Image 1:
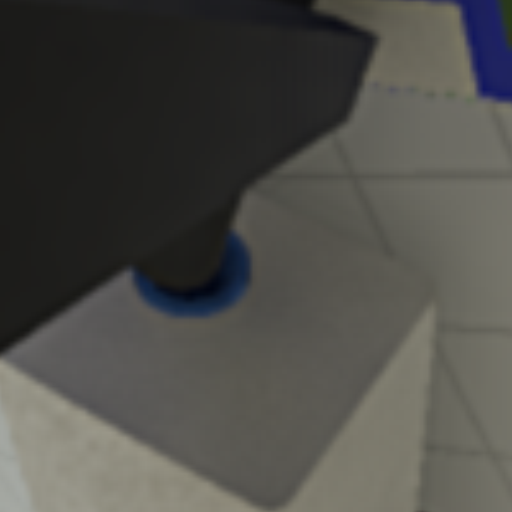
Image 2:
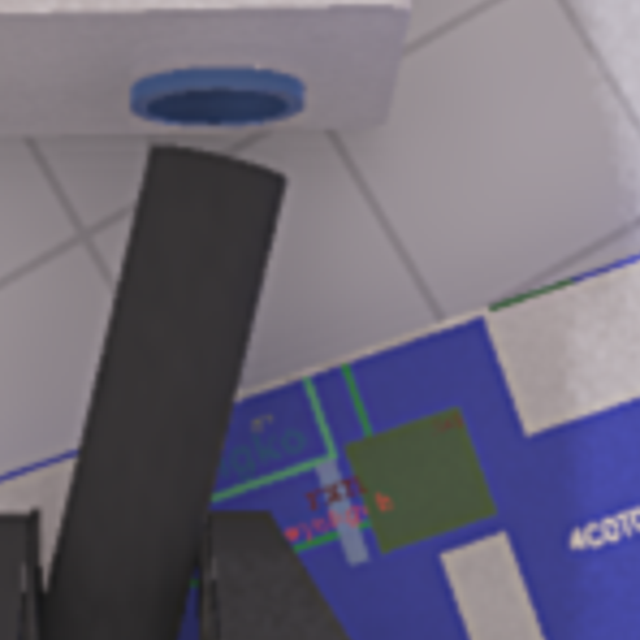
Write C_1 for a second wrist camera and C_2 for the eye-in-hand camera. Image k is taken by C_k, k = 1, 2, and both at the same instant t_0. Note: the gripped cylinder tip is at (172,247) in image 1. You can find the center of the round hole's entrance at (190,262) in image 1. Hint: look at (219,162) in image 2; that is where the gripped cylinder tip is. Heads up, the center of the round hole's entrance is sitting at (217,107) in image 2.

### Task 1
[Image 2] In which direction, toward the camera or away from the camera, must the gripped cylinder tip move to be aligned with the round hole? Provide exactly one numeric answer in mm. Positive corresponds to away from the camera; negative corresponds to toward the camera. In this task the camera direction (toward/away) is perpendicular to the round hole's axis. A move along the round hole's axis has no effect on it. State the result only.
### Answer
2.9

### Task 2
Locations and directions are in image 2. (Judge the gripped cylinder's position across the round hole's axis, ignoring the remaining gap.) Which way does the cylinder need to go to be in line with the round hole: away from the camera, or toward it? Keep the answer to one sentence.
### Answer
It needs to go away from the camera.

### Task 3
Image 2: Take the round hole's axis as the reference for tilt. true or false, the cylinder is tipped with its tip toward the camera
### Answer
true

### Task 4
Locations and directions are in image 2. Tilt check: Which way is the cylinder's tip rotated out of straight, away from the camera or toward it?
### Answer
The tip is rotated 5.3° toward the camera.

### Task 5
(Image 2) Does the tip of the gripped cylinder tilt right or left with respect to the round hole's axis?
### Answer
right
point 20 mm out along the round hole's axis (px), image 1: (182,132)
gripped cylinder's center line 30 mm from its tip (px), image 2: (129,538)
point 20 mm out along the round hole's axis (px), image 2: (219,358)
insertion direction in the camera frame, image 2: [0.00, -1.00, 0.08]
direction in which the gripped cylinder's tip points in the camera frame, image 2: [0.23, -0.97, -0.02]
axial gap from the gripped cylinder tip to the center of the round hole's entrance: 5.1 mm
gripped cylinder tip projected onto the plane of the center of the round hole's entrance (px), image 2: (218,98)
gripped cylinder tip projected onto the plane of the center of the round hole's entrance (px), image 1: (175,278)

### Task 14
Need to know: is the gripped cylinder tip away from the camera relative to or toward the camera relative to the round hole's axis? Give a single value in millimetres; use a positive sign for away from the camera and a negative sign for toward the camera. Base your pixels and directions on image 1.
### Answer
-2.2
